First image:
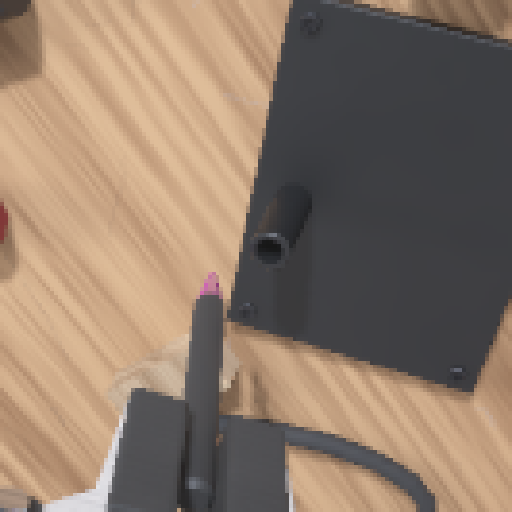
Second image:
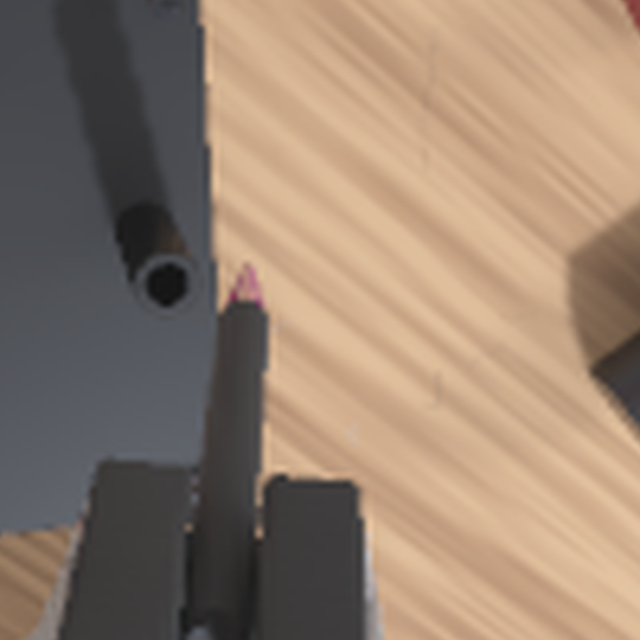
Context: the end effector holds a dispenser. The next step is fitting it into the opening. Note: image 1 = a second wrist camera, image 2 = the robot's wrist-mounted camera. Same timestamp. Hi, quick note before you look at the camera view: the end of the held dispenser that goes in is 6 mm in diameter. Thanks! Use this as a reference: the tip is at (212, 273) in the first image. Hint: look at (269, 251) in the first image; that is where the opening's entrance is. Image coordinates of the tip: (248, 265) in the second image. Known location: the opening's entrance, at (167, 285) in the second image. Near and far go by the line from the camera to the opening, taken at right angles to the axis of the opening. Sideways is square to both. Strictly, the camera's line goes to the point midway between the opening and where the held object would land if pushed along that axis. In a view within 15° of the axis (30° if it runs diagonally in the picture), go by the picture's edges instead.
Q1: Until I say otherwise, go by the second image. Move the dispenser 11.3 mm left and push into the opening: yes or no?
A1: No. Tilt the dispenser's rear end 15° right and 2° closer to the camera, pivoting on its tip. Then make that move, and slide it straight in.
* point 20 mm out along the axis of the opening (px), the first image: (247, 296)
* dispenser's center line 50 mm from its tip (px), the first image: (202, 391)
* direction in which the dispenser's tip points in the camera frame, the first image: [0.04, -0.46, 0.89]
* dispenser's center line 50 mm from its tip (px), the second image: (230, 464)
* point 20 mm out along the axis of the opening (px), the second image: (187, 332)
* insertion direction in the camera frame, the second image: [-0.18, -0.33, 0.93]
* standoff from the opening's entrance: 8.3 mm
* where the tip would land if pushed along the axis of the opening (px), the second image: (238, 248)
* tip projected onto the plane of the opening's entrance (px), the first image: (222, 255)
